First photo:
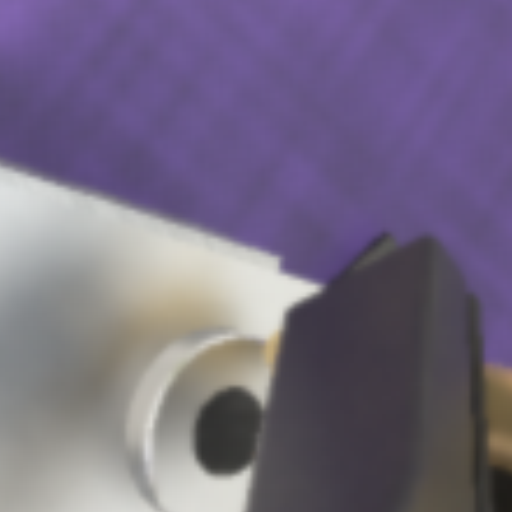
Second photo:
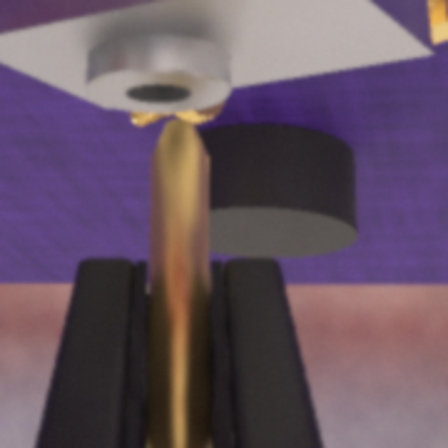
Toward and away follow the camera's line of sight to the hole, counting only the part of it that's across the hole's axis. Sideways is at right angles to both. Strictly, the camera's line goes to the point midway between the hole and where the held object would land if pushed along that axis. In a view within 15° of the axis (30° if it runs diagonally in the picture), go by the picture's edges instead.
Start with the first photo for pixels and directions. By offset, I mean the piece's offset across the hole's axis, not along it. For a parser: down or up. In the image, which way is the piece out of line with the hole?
up

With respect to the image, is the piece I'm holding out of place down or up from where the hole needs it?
up

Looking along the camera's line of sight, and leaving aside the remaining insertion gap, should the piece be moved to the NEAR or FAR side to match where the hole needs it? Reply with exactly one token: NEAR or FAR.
NEAR

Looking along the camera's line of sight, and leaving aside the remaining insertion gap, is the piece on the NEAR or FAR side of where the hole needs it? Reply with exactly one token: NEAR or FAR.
FAR

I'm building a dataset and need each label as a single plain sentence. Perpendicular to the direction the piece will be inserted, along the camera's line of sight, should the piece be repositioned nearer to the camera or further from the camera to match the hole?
It should be repositioned nearer to the camera.
